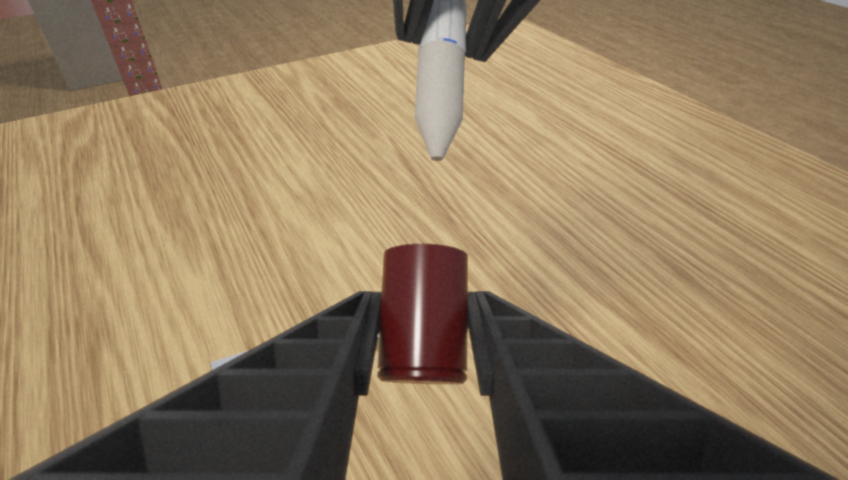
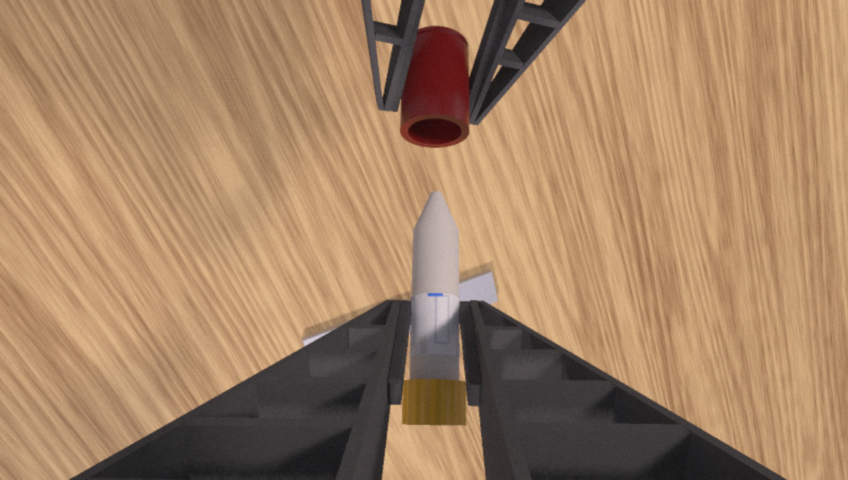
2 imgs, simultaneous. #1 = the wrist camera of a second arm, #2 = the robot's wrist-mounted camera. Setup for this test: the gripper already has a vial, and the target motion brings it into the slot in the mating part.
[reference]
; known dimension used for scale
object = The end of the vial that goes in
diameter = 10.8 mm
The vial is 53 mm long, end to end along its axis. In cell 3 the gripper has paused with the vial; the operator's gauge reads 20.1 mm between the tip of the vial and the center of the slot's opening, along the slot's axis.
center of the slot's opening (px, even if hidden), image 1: [425, 255]
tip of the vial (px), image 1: [436, 158]
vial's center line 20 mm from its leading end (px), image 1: [440, 77]
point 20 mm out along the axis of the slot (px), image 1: [428, 171]
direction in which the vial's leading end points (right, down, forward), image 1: [-0.05, 0.96, -0.26]
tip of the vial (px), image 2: [436, 193]
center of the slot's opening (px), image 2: [434, 132]
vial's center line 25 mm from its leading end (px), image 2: [435, 295]
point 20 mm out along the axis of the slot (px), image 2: [434, 203]
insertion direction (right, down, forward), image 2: [0.01, -0.96, 0.29]
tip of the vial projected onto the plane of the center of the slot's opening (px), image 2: [436, 118]
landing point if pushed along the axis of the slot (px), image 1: [434, 247]

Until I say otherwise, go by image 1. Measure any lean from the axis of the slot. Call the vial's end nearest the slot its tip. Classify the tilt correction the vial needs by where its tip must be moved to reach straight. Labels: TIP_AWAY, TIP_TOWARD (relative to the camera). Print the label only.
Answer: TIP_TOWARD

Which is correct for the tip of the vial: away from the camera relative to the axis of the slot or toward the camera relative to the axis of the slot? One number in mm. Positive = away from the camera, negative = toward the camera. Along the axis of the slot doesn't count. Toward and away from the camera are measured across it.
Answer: -6.6

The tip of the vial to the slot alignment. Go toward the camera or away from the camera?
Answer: away

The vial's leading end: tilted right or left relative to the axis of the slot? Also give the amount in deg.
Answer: 1° left

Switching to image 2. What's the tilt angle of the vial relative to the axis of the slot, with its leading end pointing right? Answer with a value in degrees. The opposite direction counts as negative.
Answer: 0
